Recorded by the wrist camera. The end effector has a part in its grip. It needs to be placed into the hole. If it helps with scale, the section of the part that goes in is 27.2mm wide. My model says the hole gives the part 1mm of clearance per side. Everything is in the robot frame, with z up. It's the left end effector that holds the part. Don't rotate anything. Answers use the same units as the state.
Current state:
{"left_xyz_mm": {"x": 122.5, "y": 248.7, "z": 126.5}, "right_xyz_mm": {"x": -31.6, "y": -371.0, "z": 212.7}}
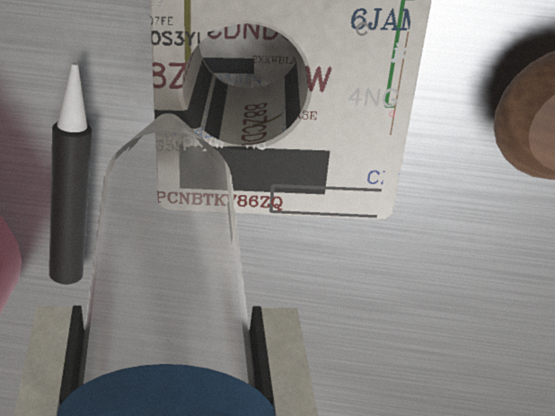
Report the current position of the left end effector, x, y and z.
{"x": 122.5, "y": 248.7, "z": 126.5}
